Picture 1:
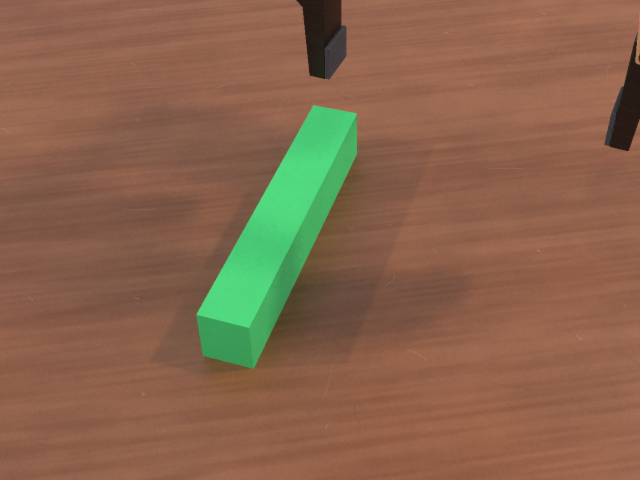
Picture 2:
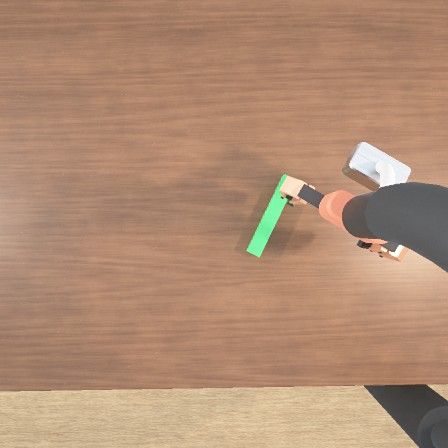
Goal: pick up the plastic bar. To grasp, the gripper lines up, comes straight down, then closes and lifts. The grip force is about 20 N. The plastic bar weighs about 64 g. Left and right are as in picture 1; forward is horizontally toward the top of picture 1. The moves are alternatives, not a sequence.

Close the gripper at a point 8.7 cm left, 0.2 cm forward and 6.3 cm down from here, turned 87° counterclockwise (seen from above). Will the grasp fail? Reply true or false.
true

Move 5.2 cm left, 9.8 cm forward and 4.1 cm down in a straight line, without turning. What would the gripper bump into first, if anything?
Nothing

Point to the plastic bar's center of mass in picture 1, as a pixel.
(286, 224)

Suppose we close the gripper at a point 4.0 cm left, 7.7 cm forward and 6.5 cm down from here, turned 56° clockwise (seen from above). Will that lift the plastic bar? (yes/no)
no

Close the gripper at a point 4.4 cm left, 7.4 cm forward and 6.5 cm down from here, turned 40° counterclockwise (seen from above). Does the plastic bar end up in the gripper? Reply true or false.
false

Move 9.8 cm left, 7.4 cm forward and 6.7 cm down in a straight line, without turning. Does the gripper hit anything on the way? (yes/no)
yes

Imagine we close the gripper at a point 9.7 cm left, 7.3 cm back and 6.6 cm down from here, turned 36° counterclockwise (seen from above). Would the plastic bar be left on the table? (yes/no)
yes

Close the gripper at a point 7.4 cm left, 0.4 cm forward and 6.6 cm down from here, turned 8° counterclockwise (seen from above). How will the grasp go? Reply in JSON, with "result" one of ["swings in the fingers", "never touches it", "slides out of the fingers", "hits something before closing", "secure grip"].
{"result": "secure grip"}

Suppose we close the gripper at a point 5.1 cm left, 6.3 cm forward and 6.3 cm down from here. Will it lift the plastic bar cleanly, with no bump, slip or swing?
Yes

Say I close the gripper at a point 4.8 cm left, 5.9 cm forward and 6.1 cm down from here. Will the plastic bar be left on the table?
No.
